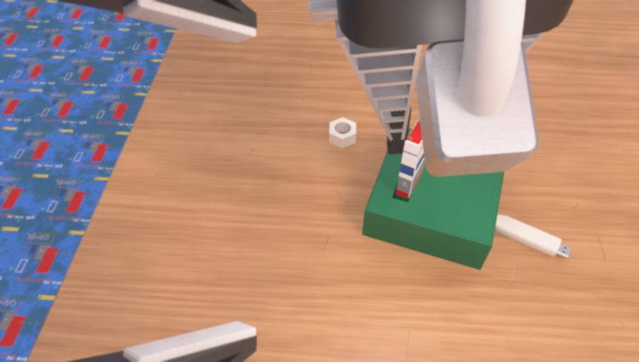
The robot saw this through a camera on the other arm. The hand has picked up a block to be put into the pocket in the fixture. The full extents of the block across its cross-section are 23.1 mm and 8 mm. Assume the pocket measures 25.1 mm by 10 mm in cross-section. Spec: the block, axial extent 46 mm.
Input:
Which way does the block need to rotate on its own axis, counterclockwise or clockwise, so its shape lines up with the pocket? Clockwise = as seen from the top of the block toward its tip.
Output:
counterclockwise
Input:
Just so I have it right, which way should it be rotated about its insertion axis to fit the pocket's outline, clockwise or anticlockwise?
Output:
Anticlockwise
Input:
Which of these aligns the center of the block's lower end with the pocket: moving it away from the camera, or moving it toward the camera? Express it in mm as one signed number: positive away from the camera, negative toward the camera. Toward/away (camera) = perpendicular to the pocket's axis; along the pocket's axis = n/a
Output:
-1.7
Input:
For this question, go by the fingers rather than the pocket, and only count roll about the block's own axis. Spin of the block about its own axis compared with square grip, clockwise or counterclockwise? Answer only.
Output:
clockwise
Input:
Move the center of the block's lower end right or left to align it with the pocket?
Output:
left
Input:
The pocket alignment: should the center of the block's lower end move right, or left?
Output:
left
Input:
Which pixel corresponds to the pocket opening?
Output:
(405, 184)
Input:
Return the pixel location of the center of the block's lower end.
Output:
(409, 183)
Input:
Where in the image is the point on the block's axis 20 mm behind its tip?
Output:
(413, 161)
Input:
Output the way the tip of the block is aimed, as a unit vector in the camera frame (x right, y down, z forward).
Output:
[0.02, 0.63, 0.78]
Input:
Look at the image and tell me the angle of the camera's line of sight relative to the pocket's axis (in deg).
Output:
40
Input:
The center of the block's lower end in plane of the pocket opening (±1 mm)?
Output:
yes
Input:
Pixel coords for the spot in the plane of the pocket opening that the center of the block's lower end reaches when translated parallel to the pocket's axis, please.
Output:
(409, 183)
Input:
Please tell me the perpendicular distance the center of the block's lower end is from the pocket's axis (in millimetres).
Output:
2.8
